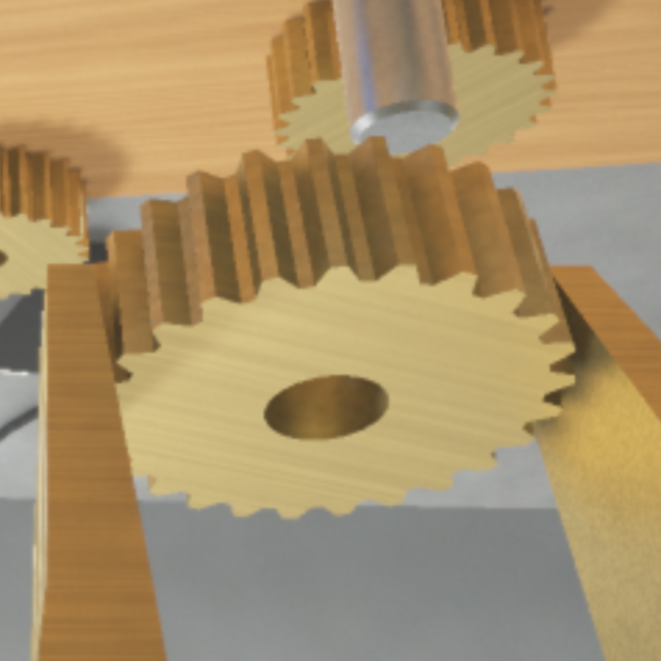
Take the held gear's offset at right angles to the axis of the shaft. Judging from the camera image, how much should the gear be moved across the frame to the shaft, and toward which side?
11 mm toward the right
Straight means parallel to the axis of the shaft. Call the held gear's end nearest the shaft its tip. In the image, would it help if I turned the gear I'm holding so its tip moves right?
Yes
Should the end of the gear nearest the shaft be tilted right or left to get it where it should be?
right
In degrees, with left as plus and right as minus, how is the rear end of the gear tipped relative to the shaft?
-3.4°
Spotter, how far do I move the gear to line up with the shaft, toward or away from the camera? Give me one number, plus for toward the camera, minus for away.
-7 mm
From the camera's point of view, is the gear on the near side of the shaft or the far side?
The near side.
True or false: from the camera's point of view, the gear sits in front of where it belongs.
True
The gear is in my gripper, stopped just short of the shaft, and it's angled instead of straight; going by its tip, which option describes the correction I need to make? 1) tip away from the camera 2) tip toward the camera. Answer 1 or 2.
2
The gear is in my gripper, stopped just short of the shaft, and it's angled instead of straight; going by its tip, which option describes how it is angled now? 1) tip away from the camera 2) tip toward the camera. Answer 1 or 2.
1
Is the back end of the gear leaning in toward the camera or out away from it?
toward
